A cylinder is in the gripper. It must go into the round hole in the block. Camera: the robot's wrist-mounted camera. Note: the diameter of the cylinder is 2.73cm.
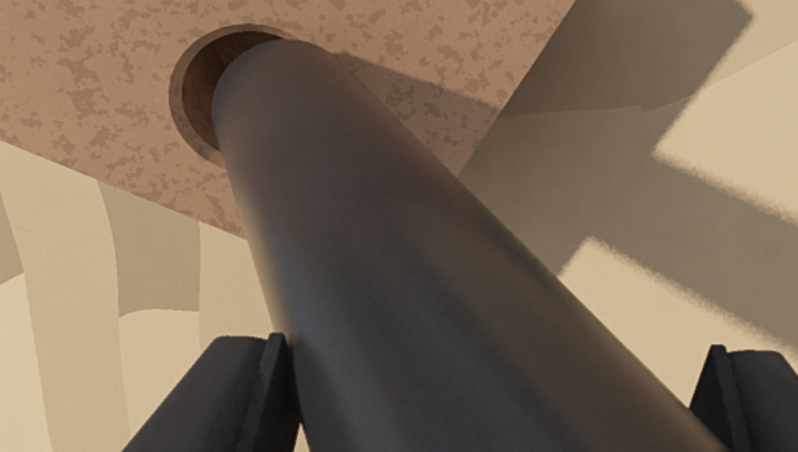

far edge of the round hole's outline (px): (241, 164)
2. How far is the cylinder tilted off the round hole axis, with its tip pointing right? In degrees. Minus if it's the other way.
-12
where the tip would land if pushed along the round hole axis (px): (286, 100)
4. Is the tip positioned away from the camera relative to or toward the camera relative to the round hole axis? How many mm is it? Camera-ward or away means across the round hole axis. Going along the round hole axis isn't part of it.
toward, 1.9 mm
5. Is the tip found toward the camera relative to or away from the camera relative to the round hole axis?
toward
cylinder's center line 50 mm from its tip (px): (351, 214)
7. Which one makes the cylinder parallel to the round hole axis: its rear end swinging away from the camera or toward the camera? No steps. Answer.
away
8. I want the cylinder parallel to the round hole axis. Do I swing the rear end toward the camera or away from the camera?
away
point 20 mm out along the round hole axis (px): (243, 146)
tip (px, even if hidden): (285, 106)
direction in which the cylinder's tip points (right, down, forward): [-0.41, -0.33, 0.85]
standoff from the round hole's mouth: 3.0 mm
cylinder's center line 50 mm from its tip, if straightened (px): (261, 249)
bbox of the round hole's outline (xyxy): [179, 34, 327, 166]
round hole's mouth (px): (255, 102)
